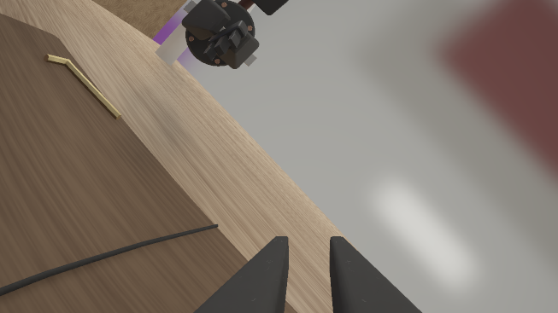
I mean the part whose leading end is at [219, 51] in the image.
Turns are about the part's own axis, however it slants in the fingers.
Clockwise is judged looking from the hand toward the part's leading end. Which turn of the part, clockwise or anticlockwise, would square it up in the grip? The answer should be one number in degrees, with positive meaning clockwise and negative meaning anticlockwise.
16
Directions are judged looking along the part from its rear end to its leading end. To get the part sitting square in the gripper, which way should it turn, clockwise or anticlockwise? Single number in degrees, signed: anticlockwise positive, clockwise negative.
-16
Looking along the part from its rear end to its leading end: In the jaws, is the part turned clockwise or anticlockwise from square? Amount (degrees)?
anticlockwise, 16 degrees
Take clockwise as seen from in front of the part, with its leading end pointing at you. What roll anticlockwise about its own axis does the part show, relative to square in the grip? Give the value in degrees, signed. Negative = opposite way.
-16
